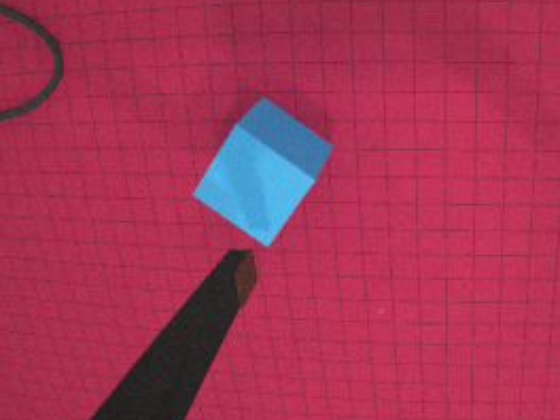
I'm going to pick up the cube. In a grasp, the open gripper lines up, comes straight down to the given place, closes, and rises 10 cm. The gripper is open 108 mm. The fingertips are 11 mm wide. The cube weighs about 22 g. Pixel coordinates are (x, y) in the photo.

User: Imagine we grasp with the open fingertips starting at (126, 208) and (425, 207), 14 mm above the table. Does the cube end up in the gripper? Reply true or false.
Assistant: false
